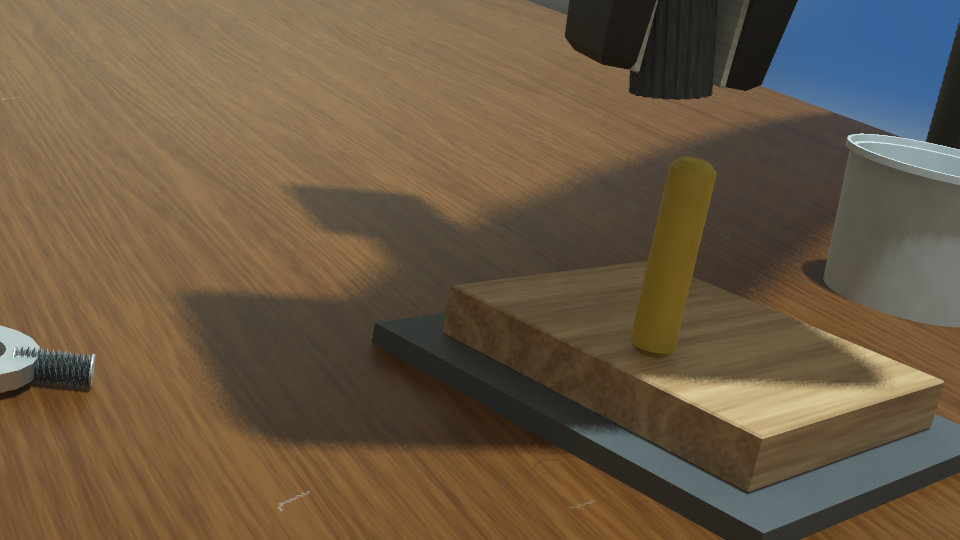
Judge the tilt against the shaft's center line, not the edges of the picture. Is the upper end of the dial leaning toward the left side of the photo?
Yes
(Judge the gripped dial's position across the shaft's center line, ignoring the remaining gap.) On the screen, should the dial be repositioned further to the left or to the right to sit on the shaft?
It should be repositioned further to the right.
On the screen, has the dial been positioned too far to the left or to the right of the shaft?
It has been positioned too far to the left.
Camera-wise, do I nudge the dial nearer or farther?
farther
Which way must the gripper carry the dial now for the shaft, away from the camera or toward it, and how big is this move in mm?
Away from the camera, 3.0 mm.
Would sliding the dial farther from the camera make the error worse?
No
